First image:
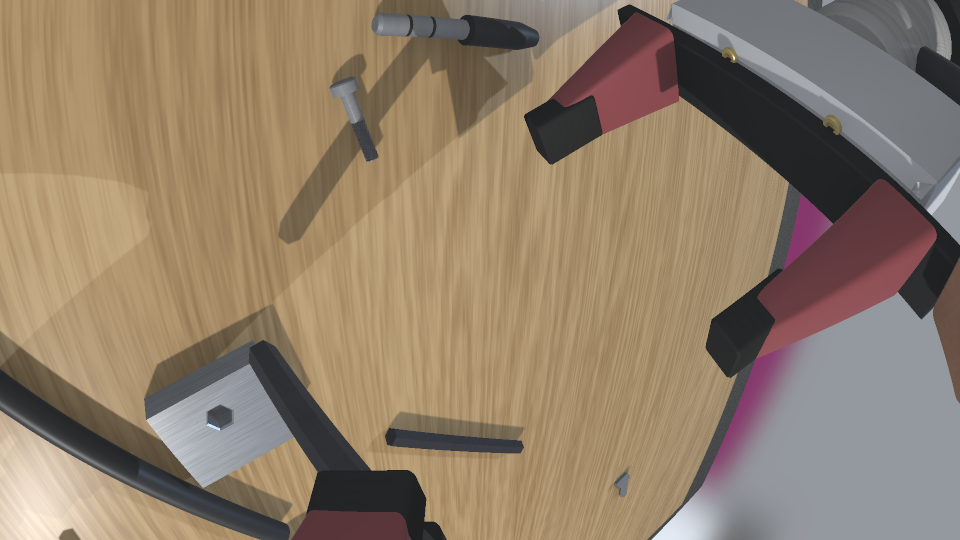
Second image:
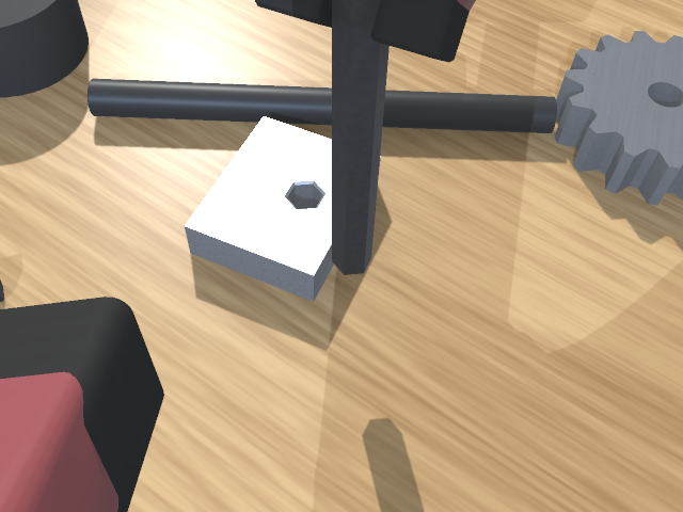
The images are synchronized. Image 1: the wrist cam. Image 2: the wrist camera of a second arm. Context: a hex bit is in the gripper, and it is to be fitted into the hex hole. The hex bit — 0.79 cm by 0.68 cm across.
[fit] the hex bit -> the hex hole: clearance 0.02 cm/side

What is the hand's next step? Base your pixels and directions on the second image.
Tilt the hex bit's back end 2.7° farther from the camera, pivoting on its leading end. Move the hex bit 10 mm left and 26 mm farther from the camera. Then push it straight in.
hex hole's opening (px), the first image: [220, 417]
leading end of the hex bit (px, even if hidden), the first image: [261, 353]
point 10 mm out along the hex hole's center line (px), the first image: [227, 439]
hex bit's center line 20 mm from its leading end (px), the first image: [289, 396]
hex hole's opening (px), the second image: [305, 194]
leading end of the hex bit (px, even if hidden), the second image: [351, 260]
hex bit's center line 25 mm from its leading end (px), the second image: [355, 182]
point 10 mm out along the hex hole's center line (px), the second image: [304, 165]
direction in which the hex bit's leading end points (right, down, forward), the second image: [-0.01, 0.54, 0.84]
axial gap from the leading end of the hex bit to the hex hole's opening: 12 mm
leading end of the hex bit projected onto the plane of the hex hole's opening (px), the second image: [349, 292]
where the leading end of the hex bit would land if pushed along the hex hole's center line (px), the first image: [251, 332]
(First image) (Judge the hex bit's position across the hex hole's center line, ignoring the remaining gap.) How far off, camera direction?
23 mm too close to the camera.
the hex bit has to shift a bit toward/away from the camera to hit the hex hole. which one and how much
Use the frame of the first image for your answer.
away, 23 mm
